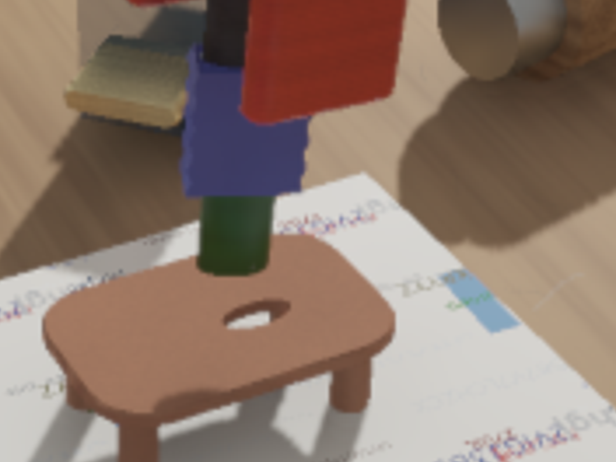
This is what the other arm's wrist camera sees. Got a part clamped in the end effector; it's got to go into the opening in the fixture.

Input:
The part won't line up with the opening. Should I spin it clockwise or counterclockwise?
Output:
Spin it 21° counterclockwise.
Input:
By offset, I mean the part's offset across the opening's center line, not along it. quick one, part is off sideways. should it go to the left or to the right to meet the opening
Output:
to the right
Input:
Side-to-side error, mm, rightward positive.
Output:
-3 mm
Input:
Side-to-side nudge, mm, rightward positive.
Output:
3 mm
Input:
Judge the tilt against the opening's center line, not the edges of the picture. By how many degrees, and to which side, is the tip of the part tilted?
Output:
3° to the left
